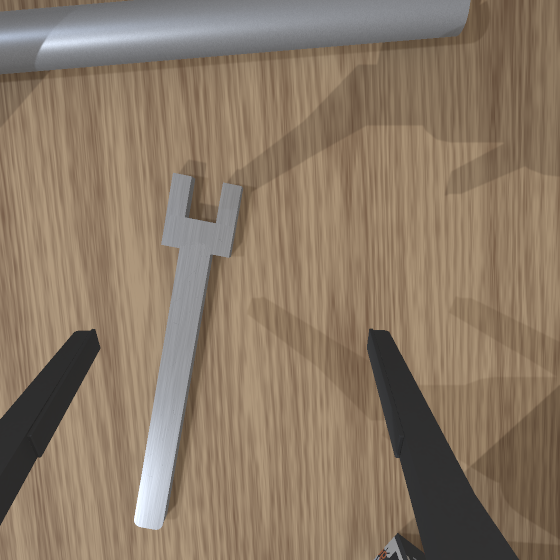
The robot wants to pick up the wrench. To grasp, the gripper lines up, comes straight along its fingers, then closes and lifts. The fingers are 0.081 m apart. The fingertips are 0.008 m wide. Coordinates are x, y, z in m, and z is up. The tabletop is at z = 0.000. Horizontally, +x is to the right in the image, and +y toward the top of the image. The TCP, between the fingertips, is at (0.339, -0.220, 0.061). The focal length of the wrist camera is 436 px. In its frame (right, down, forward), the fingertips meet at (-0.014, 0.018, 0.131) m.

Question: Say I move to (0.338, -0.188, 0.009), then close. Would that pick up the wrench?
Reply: No.

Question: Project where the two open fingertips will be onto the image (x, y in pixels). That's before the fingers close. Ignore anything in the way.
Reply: (147, 233) and (343, 233)

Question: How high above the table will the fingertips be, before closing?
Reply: 0.009 m
